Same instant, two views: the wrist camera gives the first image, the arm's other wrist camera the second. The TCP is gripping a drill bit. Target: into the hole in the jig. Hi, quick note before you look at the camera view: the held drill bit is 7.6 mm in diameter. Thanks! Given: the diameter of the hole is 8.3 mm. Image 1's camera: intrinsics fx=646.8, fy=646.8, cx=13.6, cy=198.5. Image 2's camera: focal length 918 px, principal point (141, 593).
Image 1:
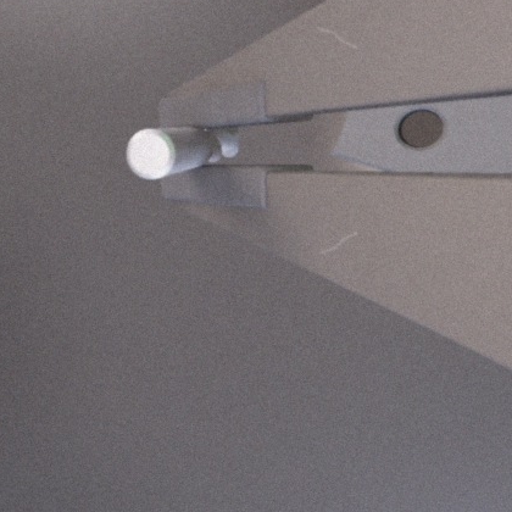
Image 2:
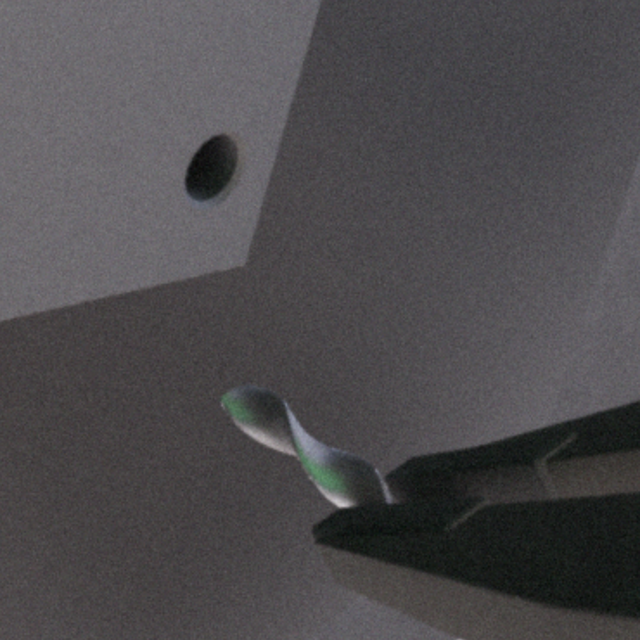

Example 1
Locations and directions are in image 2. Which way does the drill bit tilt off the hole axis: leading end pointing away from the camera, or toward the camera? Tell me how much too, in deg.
away, 3.1°
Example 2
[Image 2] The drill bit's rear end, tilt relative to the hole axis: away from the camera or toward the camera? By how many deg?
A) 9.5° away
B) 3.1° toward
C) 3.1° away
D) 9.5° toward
B
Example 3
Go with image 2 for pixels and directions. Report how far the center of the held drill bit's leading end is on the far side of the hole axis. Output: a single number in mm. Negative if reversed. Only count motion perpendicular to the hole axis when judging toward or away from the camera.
33.3
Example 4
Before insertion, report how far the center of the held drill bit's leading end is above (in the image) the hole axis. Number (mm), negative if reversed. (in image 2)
-20.7
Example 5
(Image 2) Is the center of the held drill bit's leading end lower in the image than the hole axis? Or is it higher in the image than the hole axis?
lower
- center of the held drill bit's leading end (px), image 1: (230, 141)
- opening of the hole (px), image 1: (420, 128)
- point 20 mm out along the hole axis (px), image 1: (417, 127)
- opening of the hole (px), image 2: (215, 171)
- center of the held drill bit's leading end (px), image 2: (238, 395)
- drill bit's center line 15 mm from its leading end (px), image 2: (303, 445)
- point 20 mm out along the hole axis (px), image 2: (325, 253)
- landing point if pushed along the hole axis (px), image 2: (229, 387)
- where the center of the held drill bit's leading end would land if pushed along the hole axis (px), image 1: (232, 141)
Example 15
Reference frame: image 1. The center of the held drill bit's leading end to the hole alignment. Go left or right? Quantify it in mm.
right, 39.1 mm
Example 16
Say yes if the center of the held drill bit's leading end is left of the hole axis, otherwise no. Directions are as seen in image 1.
yes
